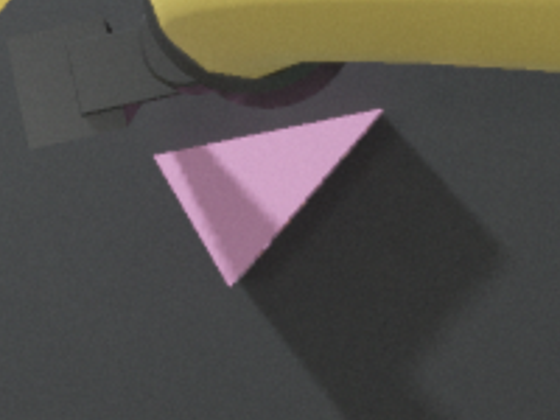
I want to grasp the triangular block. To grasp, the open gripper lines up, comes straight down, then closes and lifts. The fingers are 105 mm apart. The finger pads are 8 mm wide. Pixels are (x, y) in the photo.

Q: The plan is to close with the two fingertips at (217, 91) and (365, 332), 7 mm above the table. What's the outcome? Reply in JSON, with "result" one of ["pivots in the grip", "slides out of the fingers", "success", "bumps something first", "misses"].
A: {"result": "success"}
